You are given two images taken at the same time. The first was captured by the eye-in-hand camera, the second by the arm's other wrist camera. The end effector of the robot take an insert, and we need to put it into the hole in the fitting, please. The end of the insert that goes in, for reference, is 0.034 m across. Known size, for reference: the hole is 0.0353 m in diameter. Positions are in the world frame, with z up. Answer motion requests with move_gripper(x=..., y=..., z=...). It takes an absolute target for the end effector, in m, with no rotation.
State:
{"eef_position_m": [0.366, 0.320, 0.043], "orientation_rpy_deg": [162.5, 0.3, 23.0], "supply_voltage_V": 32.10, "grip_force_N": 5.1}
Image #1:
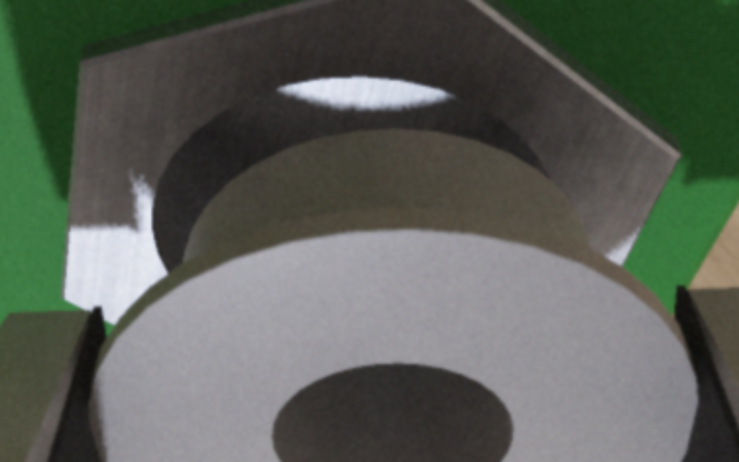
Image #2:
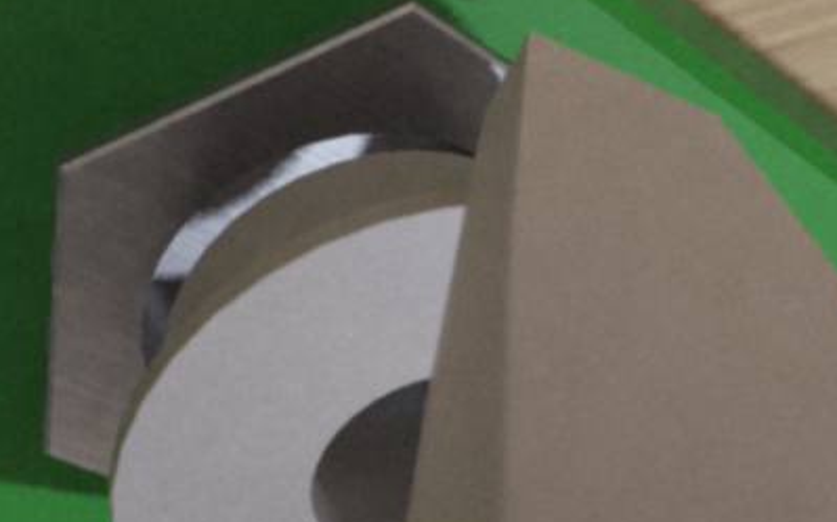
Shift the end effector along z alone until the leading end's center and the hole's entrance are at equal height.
move_gripper(x=0.366, y=0.320, z=0.037)
